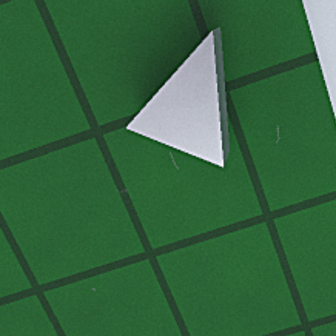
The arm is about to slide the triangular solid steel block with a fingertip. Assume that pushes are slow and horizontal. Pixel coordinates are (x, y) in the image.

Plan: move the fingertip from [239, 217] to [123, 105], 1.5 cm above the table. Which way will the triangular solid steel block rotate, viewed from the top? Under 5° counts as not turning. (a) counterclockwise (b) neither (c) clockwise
c
